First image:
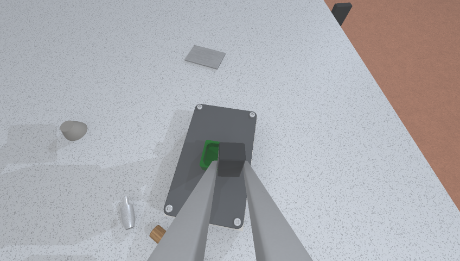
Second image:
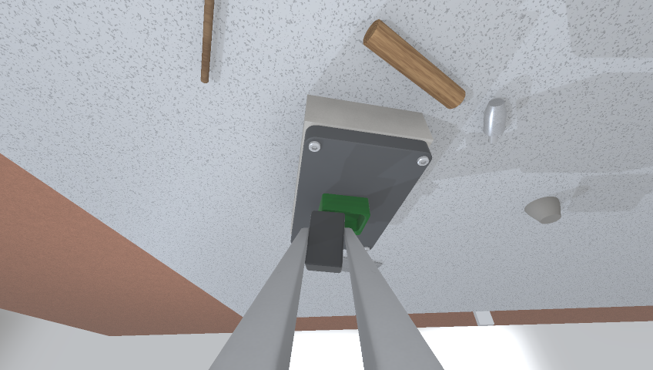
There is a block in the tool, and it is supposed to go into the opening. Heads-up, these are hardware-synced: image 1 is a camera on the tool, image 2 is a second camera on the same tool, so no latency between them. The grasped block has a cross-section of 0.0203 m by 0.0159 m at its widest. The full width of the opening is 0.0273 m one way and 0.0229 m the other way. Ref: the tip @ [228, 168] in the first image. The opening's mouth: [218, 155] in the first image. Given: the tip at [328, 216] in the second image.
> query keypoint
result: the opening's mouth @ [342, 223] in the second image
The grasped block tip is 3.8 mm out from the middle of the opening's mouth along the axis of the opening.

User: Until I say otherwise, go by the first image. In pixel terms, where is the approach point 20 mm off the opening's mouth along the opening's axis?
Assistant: [217, 147]
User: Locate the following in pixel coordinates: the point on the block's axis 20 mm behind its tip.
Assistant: [230, 158]
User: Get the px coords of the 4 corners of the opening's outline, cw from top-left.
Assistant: [207, 141], [234, 146], [230, 169], [201, 164]
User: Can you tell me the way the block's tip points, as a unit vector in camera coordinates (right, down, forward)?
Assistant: [-0.09, 0.59, 0.80]
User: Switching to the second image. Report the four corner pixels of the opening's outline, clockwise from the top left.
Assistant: [325, 211], [367, 215], [357, 233], [319, 230]
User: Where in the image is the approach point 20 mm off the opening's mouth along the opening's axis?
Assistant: [343, 250]
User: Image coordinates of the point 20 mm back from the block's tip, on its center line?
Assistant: [325, 248]
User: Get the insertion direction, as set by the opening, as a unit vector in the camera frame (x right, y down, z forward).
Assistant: [0.00, -0.76, 0.65]
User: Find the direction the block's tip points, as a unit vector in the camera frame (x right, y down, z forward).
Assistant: [0.09, -0.86, 0.51]
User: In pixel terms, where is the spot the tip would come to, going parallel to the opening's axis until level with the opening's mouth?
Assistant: [328, 211]
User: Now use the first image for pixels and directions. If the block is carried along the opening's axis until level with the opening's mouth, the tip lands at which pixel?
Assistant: [228, 169]
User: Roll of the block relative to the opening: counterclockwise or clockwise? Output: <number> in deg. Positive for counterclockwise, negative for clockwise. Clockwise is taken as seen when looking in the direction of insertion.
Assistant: +10
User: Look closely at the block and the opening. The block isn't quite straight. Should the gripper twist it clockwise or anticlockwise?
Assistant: clockwise
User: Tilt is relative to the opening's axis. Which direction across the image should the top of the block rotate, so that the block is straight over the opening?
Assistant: Left
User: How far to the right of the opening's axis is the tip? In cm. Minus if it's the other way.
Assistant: +0.79
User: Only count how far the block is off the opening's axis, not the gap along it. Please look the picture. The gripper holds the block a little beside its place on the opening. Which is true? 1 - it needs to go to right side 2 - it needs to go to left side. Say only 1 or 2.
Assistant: 2
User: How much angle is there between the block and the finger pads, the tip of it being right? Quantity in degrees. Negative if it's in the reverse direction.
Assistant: -5
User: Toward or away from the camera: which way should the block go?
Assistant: Away from the camera
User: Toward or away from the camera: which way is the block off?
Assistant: Toward the camera
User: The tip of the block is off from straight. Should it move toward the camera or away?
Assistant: away
